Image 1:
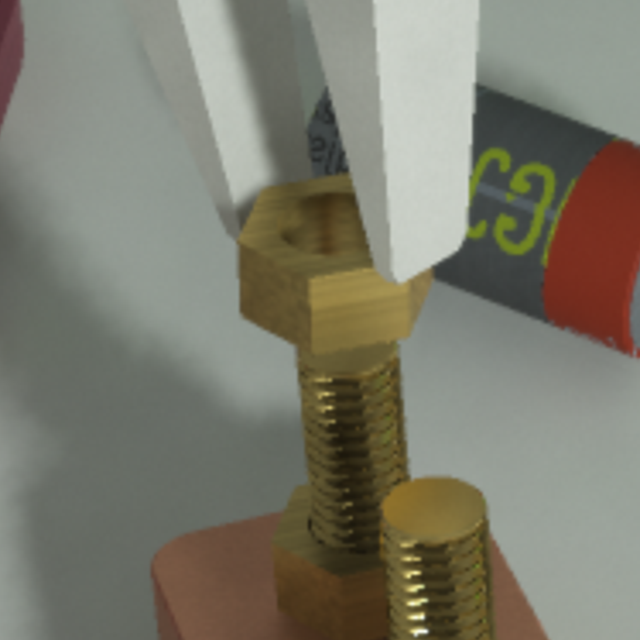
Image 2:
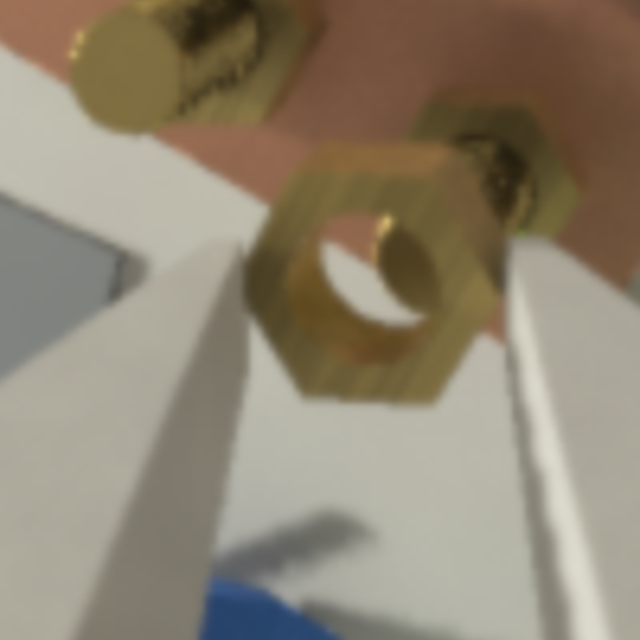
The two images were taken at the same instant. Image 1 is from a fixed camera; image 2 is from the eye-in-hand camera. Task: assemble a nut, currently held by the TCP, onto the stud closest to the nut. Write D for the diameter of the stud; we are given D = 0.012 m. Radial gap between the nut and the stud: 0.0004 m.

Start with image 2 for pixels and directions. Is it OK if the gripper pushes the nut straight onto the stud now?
No. Swing the nut's tail end 3° to the right, pivoting on its leading end. Shift the nut 2.1 mm to the right and 3.0 mm toward the bottom of the picture. Then slide it straight on.
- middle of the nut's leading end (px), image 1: (337, 301)
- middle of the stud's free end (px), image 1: (346, 344)
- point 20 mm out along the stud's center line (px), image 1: (333, 192)
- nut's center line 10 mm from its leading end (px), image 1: (334, 225)
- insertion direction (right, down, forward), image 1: [0.07, 0.80, 0.60]
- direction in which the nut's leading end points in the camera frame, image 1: [0.02, 0.79, 0.61]
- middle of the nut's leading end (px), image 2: (393, 252)
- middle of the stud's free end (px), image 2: (435, 260)
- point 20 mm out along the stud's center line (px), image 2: (391, 332)
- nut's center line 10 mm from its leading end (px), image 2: (363, 290)
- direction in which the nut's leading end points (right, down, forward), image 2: [0.13, -0.34, 0.93]
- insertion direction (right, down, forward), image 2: [0.09, -0.32, 0.94]
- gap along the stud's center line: 8.1 mm
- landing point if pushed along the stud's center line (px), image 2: (411, 227)
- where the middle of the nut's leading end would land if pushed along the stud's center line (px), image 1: (342, 362)
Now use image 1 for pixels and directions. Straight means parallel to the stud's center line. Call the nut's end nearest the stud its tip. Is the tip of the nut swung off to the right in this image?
No.
